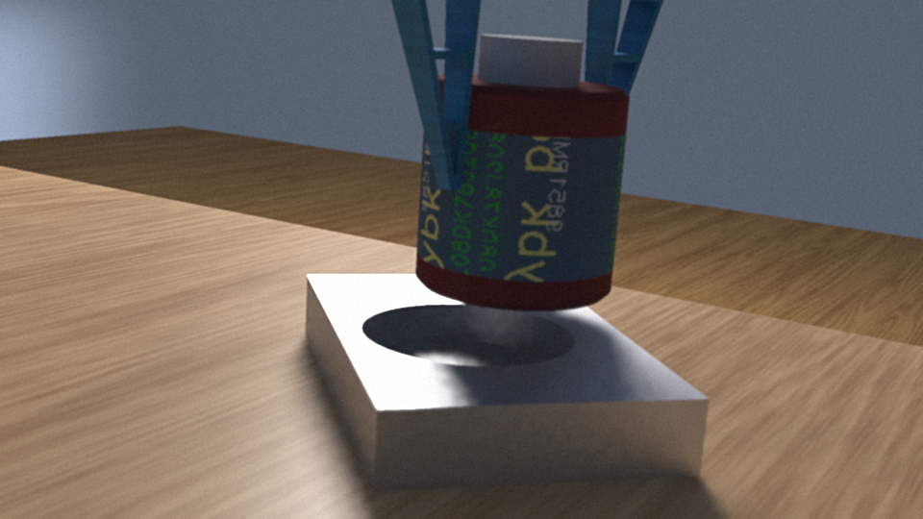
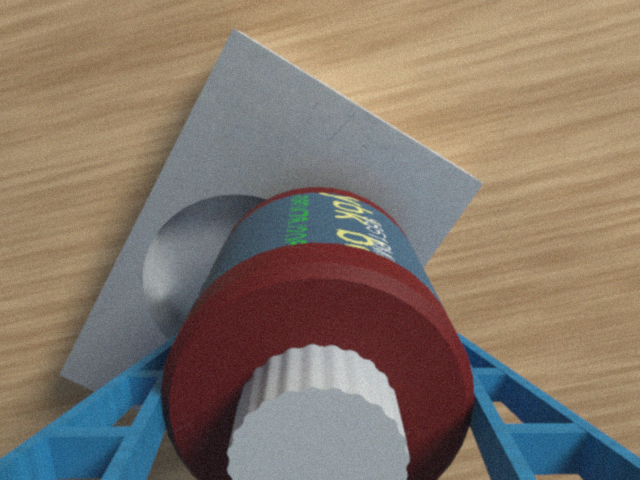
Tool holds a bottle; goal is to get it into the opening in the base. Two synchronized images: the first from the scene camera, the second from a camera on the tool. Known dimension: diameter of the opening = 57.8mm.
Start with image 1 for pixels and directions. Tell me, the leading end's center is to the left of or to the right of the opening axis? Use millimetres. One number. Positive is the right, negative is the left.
+11.3
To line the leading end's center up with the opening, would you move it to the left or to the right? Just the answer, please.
Left
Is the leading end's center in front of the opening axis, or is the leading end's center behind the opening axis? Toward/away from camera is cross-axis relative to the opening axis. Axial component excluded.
Behind
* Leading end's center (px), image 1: (512, 286)
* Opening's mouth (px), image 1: (467, 332)
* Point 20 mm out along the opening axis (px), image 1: (473, 259)
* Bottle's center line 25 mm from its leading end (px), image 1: (519, 200)
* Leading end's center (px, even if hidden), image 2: (317, 282)
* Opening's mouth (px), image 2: (240, 288)
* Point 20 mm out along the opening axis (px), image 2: (229, 319)
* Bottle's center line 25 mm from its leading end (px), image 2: (317, 325)
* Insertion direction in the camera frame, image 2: [-0.01, -0.32, 0.95]
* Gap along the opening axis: 8.3 mm
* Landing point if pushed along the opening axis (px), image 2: (317, 271)
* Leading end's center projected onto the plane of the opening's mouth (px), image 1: (510, 314)
